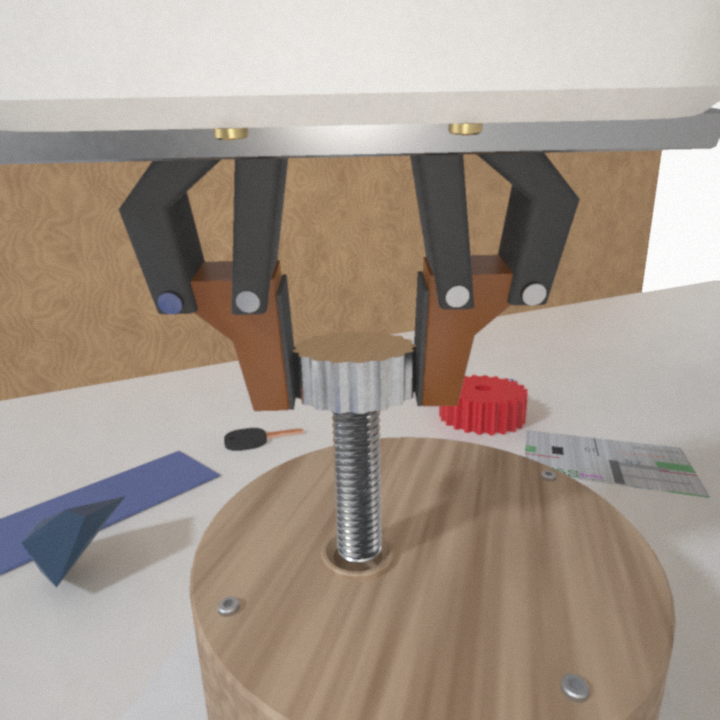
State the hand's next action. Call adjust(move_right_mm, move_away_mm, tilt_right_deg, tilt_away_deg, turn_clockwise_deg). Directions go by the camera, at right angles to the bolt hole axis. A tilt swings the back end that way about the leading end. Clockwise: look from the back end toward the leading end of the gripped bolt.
adjust(-0.4, 0.2, 0, 0, 0)
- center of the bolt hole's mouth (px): (357, 549)
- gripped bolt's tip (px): (359, 549)
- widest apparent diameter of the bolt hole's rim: 49 px
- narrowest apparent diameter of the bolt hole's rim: 32 px
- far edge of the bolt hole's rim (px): (357, 534)
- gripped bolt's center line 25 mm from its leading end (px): (357, 464)
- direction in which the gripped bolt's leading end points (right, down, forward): [0.02, 0.96, 0.28]
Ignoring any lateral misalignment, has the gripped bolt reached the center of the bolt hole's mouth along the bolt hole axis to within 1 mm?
yes
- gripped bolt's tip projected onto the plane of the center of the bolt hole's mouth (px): (359, 549)
